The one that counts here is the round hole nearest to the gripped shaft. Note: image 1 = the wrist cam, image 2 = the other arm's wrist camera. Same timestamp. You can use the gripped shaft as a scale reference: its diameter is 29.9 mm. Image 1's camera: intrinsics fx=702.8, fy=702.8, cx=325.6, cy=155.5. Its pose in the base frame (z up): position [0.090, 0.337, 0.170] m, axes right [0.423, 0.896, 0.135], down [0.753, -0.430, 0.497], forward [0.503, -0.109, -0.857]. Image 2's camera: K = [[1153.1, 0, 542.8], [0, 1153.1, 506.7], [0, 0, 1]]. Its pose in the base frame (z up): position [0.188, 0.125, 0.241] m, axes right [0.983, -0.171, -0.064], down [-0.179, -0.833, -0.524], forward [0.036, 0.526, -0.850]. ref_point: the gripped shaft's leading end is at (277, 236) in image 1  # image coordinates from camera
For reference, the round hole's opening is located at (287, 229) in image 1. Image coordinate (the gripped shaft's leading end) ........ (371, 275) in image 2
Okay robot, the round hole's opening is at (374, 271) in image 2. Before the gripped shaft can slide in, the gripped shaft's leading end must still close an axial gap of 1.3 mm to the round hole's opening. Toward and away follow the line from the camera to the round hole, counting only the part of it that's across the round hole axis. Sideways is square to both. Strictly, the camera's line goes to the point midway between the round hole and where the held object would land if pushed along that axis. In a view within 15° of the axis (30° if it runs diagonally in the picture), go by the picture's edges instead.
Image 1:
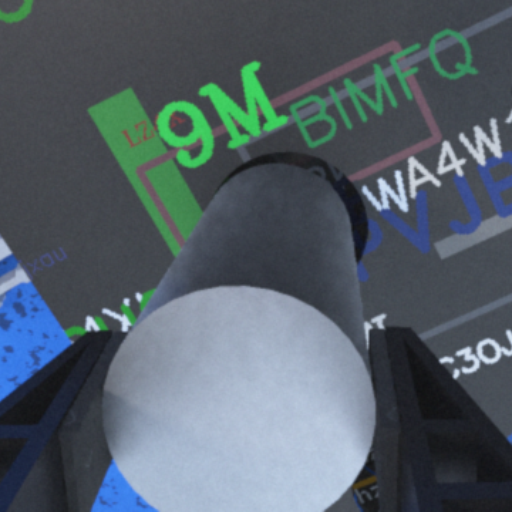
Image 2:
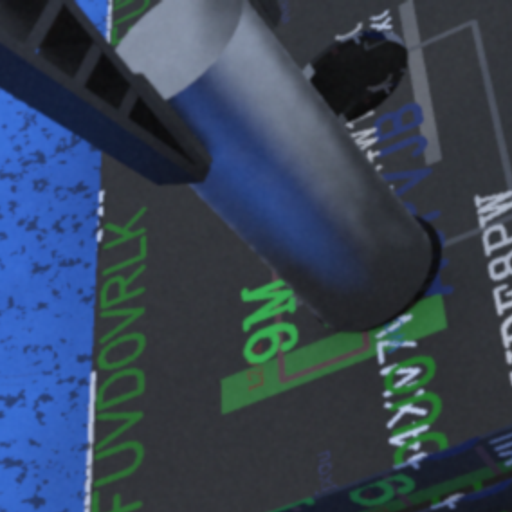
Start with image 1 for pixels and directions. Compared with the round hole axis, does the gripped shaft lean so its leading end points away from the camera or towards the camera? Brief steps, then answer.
If it were straight, the gripped shaft would be seen about 22° from end-on
It's seen about 18° from end-on
Its tail end leans 22 - 18 = 4° towards the camera, so its leading end points away from the camera
Final answer: Away
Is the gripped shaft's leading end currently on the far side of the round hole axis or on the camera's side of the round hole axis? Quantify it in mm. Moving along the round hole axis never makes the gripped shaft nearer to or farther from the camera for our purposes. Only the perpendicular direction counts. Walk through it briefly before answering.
Image 1: leading end at (277, 236), round hole at (287, 229)
Image 2: leading end at (371, 275), round hole at (374, 271)
Let g be the gap along the axis, d the offset away from image 1's camera, and s the offset to the right in image 1
s ≈ -1.9 mm
In image 1 it looks 1.6 mm out along the axis: 0.36 g + 0.93 d + 0.02 s = 1.6
In image 2 it looks -0.3 mm out along the axis: 0.75 g - 0.55 d + 0.37 s = -0.3
Solving: g = 1.4 mm, d = 1.2 mm
Final answer: Far side, 1.2 mm
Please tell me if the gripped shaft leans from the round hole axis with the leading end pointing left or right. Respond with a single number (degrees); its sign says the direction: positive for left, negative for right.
-1
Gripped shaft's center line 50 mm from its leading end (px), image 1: (252, 350)
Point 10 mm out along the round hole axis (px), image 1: (285, 249)
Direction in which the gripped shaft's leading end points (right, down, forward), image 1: [0.00, -0.19, 0.98]
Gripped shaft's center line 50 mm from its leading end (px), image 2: (228, 108)
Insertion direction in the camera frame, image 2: [0.34, 0.45, 0.82]
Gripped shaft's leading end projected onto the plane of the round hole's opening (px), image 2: (374, 278)
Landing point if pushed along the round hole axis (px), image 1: (277, 233)
